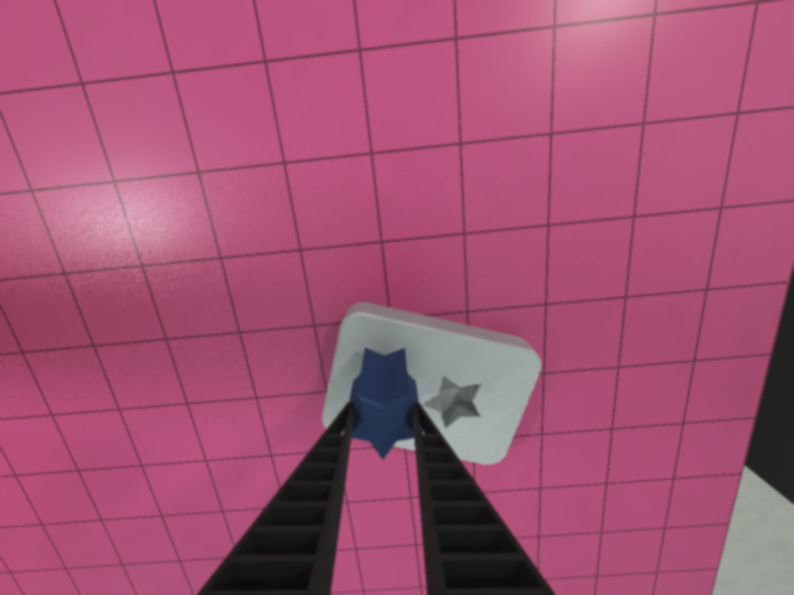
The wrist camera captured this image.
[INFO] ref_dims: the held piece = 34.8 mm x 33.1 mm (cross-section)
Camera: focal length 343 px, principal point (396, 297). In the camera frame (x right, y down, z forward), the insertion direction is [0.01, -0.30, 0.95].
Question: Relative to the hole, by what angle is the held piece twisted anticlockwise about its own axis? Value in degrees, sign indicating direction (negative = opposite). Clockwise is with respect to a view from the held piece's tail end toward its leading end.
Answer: +12
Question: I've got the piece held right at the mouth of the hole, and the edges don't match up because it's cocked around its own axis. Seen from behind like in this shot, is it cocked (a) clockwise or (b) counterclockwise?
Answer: b
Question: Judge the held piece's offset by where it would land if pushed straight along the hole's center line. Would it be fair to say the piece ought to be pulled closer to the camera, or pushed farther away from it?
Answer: pushed
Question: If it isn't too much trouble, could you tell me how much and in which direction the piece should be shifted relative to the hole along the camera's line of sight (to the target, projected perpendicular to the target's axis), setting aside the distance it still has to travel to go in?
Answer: 28.6 mm away from the camera
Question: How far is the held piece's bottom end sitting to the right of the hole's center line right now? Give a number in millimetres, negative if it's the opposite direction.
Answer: -37.3
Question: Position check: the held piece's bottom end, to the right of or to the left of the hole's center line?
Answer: Left
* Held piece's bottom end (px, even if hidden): (384, 370)
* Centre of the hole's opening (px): (454, 402)
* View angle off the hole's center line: 35 degrees
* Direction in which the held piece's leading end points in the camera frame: [-0.02, -0.29, 0.96]
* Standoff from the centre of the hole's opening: 5.7 mm
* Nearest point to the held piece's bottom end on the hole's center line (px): (455, 408)
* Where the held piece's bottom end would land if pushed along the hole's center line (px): (385, 365)
